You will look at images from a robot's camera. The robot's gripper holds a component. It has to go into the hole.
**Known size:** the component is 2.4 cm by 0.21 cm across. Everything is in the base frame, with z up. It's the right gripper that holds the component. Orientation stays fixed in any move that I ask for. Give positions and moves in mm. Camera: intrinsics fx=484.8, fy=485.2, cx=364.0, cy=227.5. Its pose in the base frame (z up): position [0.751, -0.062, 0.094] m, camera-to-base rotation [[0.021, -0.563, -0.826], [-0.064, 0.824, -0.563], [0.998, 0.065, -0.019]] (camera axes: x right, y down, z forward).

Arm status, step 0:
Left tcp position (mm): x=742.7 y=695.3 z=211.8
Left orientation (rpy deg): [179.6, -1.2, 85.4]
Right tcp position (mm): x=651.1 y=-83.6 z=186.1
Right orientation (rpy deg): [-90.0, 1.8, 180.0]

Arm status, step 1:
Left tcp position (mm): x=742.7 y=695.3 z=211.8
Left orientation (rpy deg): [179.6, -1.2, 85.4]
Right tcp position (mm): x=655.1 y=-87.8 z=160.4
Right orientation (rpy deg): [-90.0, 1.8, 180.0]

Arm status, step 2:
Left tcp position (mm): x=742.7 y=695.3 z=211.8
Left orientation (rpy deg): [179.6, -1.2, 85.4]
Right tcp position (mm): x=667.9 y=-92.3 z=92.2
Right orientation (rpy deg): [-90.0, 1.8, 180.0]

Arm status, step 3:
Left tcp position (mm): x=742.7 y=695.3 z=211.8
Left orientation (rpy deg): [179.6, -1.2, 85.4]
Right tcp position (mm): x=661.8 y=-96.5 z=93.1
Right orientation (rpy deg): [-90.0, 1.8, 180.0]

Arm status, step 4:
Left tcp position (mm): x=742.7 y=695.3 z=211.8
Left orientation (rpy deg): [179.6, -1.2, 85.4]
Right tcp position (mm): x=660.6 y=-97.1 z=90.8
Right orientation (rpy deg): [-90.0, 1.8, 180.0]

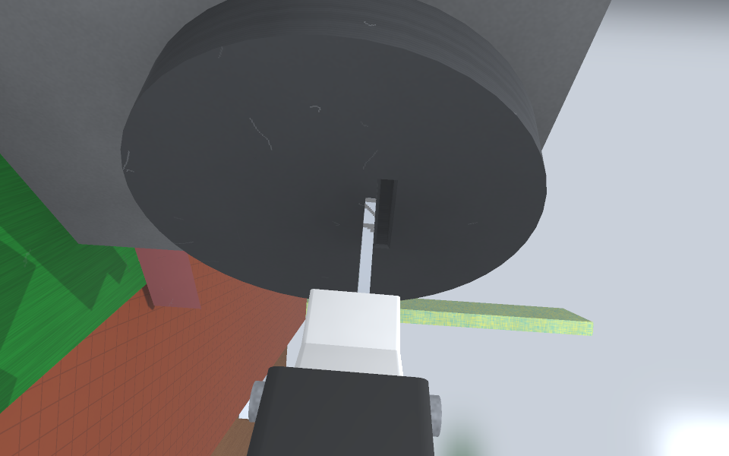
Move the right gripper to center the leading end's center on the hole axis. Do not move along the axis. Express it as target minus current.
x=0.0 y=0.0 z=3.5
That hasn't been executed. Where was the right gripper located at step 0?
x=651.1 y=-83.6 z=186.1
